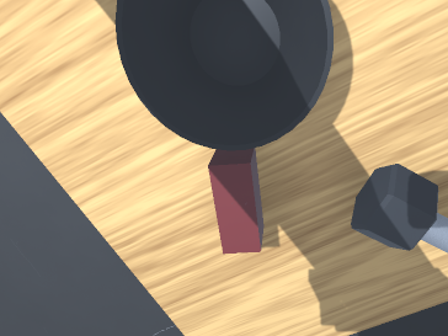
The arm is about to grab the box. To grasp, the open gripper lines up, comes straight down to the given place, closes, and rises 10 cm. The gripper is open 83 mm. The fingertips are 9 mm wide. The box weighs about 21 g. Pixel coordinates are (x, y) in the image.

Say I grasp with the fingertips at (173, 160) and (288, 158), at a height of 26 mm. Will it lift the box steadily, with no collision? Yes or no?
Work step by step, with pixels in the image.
Way in: clear.
The fingers overlap it by 15 mm from their tips.
Width at the pads: 29 mm
Once gripped, the pads press on it head-on.
Weight: about 21 g
Center of mass: (238, 199), 34 mm horizontally from the middle of where it's gripped
The pads can hold that.
Answer: Yes
